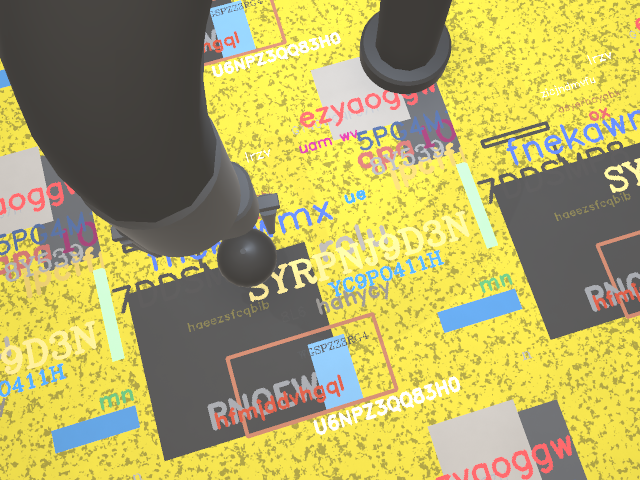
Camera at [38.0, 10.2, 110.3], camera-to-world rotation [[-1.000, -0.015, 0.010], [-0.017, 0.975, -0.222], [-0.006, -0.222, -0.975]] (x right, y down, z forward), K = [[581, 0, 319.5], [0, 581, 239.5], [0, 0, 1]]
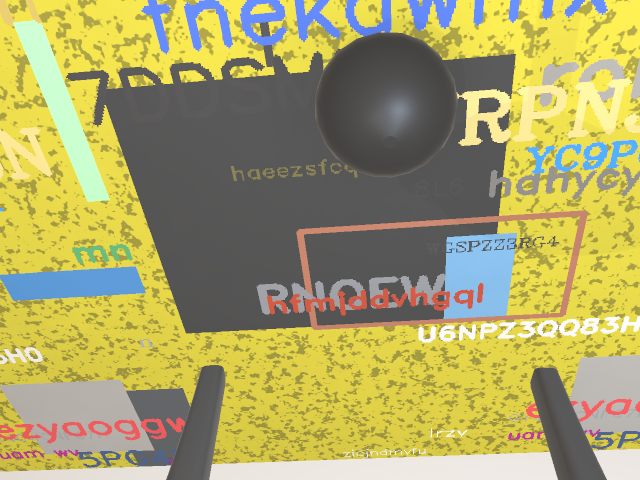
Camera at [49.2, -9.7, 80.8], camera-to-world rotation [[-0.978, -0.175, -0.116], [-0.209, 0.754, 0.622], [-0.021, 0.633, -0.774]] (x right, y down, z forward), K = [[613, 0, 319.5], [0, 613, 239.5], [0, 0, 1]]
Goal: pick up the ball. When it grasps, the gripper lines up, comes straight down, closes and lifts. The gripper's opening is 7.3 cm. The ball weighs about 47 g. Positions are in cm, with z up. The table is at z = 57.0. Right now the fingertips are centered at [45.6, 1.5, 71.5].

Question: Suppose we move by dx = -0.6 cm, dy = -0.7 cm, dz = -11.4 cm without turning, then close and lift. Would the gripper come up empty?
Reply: No
